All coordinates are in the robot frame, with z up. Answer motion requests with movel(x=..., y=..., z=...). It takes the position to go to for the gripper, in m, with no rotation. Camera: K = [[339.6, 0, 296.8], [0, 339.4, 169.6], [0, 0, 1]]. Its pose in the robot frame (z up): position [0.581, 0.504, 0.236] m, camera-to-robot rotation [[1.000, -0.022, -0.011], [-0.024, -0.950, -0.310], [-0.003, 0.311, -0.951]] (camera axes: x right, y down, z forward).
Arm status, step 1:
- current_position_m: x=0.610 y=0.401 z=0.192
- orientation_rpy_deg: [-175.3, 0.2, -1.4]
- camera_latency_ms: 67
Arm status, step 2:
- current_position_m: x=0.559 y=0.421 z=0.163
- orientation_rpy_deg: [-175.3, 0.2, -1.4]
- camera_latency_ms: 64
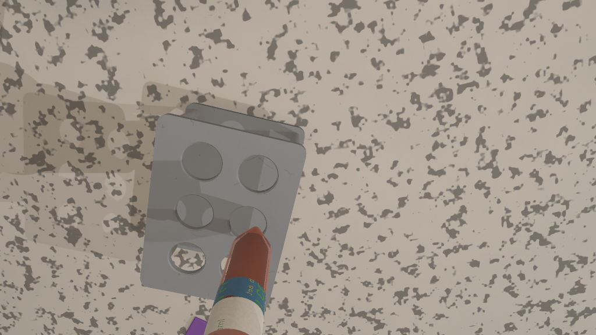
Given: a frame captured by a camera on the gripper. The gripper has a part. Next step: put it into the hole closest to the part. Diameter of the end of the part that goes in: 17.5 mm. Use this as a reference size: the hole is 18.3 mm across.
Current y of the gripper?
0.421 m
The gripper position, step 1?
x=0.610 y=0.401 z=0.192
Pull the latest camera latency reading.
64 ms
